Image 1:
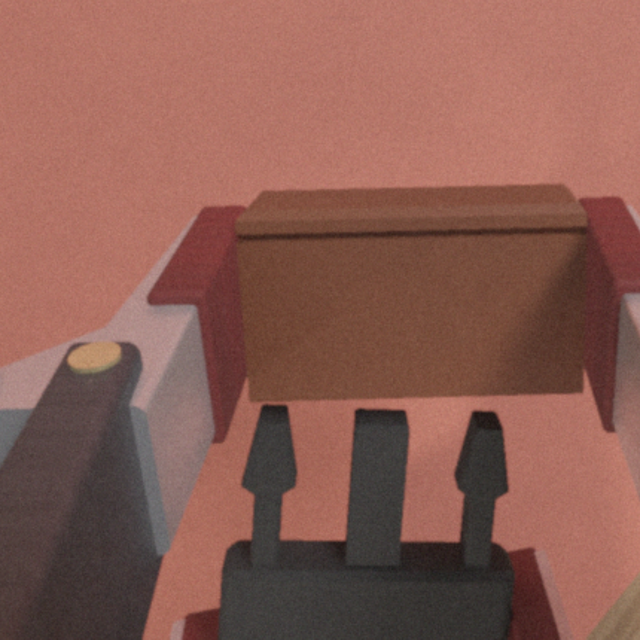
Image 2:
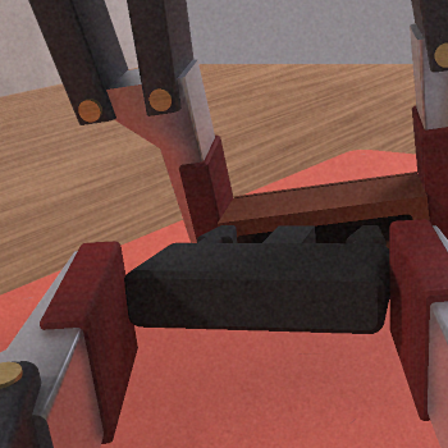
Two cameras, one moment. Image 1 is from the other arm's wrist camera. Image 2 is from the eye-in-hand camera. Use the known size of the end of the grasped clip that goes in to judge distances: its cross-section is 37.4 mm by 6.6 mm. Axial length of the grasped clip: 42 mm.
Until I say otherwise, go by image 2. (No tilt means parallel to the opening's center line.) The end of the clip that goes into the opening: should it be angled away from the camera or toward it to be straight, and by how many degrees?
Toward the camera, 2°
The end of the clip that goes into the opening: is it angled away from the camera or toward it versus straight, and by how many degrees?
Away from the camera, 2°
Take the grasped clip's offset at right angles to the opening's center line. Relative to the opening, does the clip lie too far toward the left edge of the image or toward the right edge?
It lies too far toward the left edge.
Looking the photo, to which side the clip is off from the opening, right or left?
Left
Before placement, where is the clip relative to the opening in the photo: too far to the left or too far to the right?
It's too far to the left.
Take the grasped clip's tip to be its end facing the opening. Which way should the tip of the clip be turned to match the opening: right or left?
Left
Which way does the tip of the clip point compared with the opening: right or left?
Right
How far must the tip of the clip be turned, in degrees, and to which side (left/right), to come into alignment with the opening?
7 degrees, left
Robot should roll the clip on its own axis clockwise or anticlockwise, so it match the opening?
anticlockwise
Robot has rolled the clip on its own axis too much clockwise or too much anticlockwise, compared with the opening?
clockwise
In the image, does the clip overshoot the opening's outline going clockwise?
Yes.
